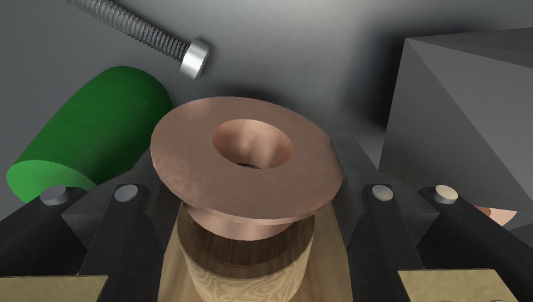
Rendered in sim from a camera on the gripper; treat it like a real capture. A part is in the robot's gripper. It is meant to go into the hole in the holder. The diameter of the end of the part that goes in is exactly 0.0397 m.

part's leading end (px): (243, 186)
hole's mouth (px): (247, 210)
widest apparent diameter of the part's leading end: 122 px
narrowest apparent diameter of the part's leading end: 90 px
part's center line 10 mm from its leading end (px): (248, 164)
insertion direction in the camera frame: [-0.04, 0.79, 0.62]
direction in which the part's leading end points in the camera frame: [-0.21, 0.77, 0.59]
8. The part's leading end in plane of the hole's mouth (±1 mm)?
no
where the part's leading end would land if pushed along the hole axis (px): (245, 215)
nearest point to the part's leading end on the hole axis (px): (246, 182)
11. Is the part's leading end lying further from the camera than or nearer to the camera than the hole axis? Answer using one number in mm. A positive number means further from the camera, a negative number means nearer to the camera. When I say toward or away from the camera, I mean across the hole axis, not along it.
-2.1
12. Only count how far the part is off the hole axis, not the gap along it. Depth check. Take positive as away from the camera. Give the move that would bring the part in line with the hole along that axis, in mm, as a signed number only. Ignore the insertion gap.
+2.1
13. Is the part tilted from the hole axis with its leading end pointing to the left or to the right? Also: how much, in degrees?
10 degrees left
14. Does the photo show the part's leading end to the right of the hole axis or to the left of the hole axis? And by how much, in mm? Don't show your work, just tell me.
1.1 mm left
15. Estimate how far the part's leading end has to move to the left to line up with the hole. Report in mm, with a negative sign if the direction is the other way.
-1.1
